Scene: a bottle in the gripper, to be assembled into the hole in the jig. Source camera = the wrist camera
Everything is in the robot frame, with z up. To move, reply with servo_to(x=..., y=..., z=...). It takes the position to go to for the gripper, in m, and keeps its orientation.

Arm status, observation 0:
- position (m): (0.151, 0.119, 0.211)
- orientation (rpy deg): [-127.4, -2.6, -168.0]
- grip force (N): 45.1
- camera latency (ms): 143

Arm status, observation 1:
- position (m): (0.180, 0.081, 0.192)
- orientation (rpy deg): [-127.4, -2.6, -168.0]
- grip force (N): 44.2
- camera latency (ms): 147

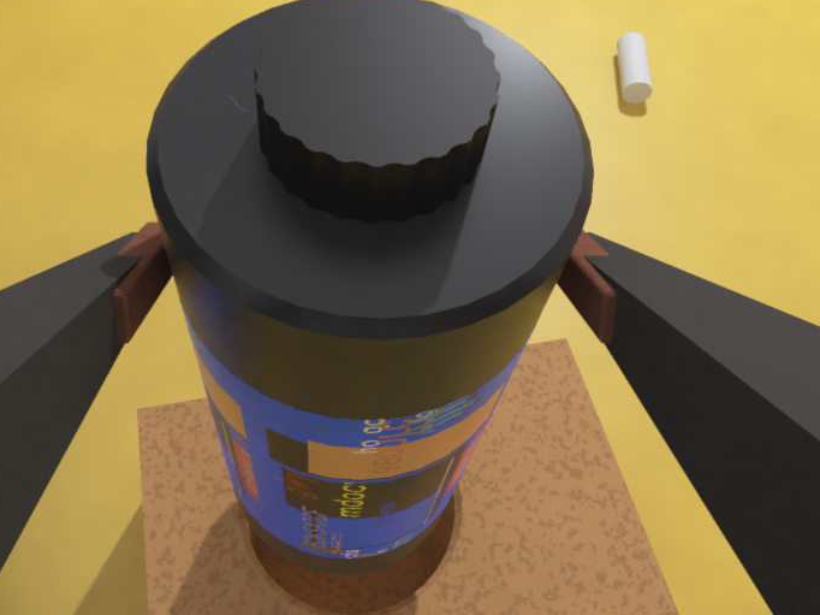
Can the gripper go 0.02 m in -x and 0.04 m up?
servo_to(x=0.160, y=0.081, z=0.232)
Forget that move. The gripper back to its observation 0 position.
servo_to(x=0.151, y=0.119, z=0.211)
